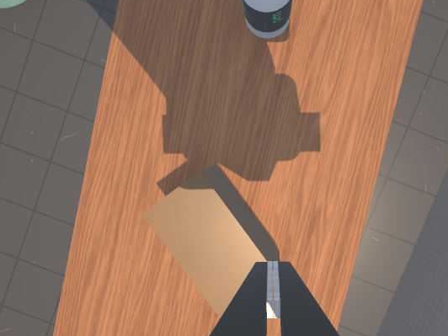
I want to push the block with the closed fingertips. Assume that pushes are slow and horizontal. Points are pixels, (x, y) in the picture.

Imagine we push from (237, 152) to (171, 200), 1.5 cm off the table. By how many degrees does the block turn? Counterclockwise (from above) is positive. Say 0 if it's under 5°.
45
